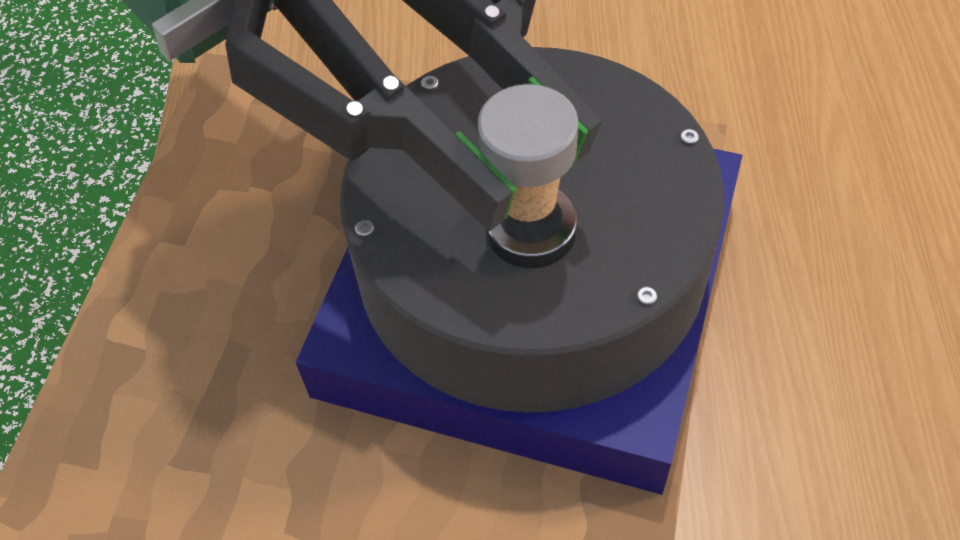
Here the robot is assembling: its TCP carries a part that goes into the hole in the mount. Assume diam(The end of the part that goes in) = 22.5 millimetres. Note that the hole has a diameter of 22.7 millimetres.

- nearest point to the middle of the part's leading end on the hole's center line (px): [531, 195]
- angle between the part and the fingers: 77°
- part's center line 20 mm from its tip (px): [528, 162]
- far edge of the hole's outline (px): [531, 191]
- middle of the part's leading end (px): [528, 198]

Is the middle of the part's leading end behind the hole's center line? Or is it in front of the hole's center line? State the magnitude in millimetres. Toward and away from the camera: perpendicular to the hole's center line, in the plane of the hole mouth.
in front, 1.2 mm
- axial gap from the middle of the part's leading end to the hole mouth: 12.9 mm
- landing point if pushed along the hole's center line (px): [528, 220]
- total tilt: 0°
